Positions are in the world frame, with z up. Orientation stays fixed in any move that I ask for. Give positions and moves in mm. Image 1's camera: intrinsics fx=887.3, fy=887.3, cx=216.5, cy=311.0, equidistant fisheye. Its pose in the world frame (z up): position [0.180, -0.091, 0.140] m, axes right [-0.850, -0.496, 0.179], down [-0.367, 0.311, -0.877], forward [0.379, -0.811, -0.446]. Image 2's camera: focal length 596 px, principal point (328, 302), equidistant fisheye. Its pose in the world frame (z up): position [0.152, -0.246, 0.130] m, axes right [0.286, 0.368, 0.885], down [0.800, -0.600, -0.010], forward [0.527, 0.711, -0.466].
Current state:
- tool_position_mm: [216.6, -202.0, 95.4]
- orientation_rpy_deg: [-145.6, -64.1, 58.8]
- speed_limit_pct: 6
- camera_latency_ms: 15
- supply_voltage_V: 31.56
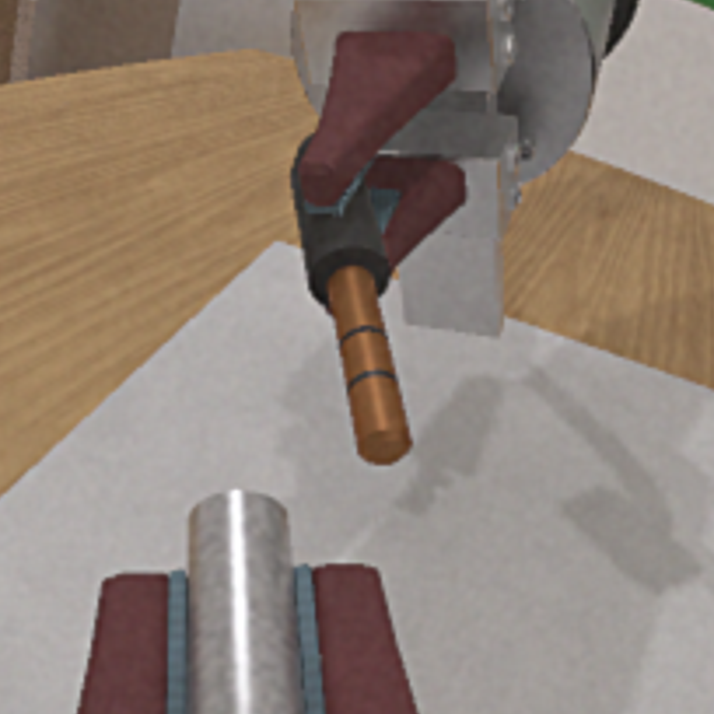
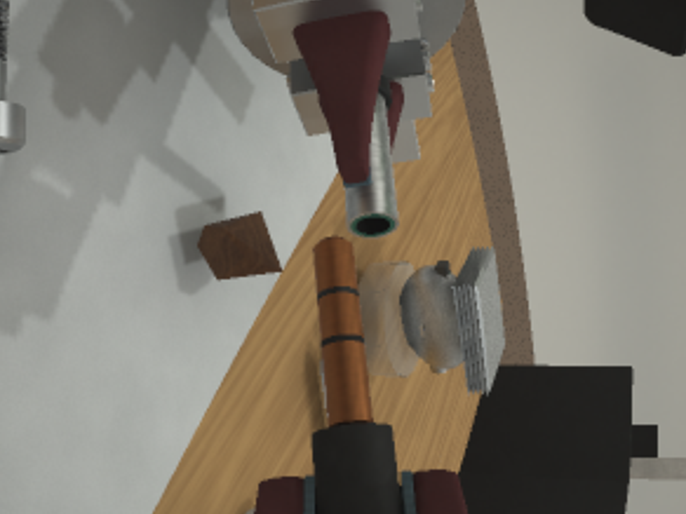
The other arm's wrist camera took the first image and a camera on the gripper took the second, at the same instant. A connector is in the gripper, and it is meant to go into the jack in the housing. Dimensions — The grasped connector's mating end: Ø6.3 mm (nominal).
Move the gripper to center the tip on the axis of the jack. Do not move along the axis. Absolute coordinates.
[231.1, -192.3, 96.0]
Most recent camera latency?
15 ms
